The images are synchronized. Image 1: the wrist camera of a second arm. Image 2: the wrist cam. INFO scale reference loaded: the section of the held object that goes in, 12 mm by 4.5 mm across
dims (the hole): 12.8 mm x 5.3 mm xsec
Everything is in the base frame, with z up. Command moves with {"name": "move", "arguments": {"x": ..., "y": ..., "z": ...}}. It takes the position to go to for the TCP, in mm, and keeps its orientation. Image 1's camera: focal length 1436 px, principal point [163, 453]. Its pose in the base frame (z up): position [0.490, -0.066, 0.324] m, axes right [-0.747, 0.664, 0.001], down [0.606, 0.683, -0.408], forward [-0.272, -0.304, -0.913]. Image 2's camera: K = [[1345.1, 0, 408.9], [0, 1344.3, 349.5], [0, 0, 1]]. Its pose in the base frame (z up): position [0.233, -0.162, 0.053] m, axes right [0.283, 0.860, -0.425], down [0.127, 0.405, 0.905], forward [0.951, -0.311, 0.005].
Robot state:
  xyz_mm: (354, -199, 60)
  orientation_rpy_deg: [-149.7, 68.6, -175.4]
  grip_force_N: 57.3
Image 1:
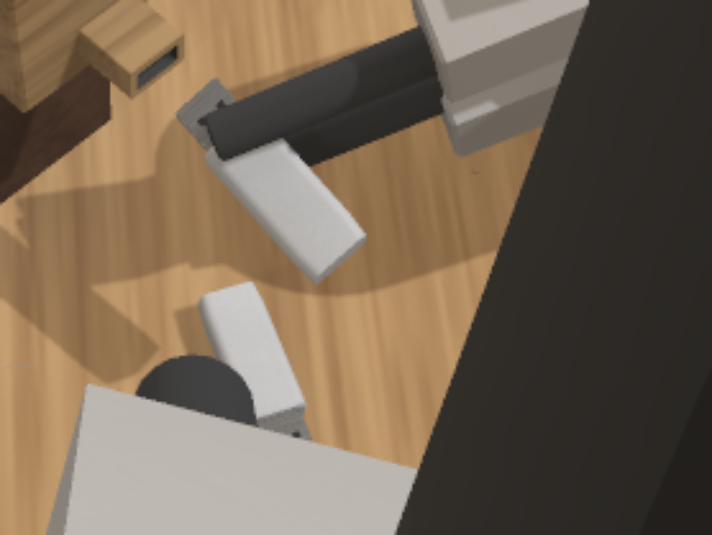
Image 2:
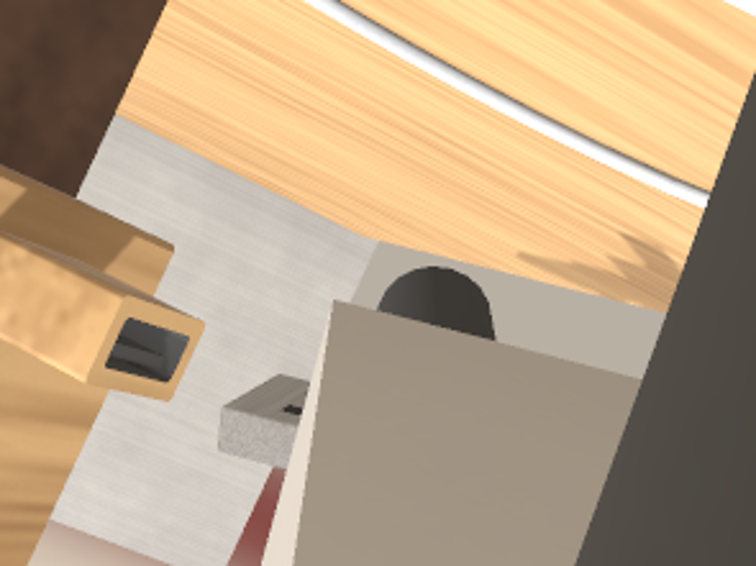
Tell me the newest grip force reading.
57.3 N
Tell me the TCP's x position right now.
354
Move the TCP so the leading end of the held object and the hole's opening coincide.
{"name": "move", "arguments": {"x": 355, "y": -211, "z": 59}}
